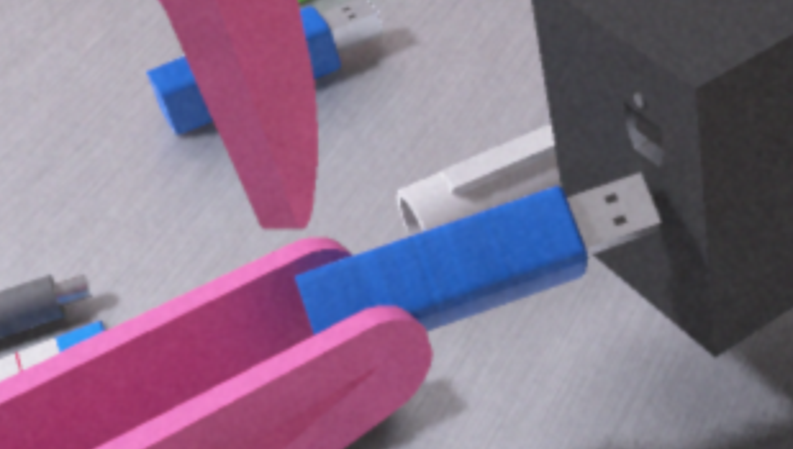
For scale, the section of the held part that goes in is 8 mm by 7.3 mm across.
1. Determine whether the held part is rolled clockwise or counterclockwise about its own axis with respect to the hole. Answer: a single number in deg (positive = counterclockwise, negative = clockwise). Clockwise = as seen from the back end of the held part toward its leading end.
-32

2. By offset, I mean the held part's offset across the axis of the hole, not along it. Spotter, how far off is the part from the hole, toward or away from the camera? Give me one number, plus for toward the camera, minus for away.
-5 mm

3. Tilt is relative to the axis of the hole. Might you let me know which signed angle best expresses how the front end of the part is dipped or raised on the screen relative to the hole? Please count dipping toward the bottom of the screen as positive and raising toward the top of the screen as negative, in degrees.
+11°

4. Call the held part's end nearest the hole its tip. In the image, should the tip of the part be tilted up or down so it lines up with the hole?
up

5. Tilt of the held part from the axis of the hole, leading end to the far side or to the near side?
Near side

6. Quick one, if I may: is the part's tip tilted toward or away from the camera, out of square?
Toward

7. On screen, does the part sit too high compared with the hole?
No

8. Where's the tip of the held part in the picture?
[650, 204]

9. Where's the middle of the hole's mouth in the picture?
[644, 136]

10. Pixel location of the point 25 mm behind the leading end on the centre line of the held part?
[489, 260]

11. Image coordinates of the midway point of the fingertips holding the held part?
[388, 299]

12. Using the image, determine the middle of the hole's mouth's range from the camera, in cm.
21.7 cm

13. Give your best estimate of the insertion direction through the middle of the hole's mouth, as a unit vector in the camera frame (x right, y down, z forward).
[0.80, -0.48, 0.36]

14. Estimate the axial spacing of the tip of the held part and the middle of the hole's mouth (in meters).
0.002 m

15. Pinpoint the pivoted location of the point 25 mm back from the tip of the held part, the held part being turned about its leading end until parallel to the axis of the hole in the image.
[511, 286]

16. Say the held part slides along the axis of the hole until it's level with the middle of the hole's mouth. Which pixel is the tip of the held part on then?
[662, 196]

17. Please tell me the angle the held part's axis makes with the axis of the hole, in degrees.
18°
